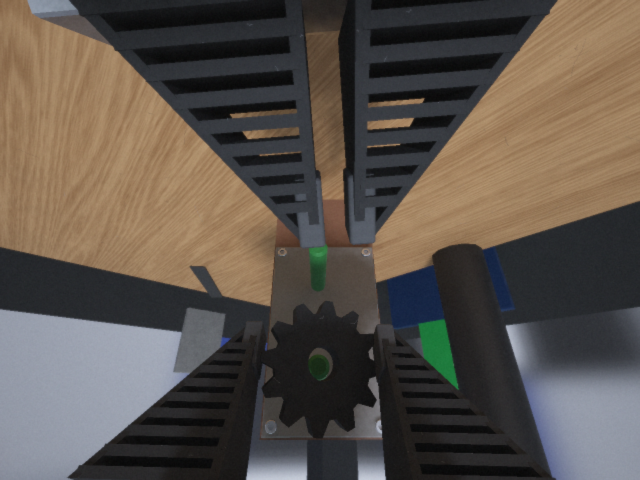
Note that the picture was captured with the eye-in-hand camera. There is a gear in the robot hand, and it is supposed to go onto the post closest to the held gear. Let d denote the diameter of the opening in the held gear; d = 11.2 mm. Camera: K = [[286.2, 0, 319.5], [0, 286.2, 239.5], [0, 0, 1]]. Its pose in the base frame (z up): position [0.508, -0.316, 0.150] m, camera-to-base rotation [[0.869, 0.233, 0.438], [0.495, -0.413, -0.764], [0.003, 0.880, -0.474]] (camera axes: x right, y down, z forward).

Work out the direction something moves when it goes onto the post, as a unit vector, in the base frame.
[0.49, -0.87, 0.00]
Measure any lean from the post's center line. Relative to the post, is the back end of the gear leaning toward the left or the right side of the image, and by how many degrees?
Toward the right side, 12 degrees
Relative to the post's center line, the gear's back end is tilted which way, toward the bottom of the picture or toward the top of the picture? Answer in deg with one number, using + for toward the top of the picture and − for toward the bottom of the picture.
-3
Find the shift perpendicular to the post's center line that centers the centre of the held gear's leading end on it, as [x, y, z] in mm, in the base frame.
[0.0, 0.0, -0.7]
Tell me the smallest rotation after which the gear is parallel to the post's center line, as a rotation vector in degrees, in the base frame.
[-3, -2, 12]
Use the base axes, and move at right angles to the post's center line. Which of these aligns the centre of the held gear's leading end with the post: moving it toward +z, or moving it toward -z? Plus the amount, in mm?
0.7 mm -z
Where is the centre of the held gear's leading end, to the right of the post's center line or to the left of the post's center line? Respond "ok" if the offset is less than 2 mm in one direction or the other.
ok
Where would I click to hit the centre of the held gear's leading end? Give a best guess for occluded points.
[318, 363]
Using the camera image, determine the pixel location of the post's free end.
[318, 366]
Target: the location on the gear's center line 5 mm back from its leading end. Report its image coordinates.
[321, 363]
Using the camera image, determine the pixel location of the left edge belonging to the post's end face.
[310, 366]
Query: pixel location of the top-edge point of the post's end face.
[318, 357]
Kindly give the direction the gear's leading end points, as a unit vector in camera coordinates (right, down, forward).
[-0.22, 0.41, 0.89]
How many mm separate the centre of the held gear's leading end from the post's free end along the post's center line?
Hard to tell from nearly end-on: about 12 to 26 mm. A look from the side would settle it.
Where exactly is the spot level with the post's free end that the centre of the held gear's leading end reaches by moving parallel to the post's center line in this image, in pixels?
[318, 368]
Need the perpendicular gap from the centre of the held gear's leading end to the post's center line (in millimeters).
0.7
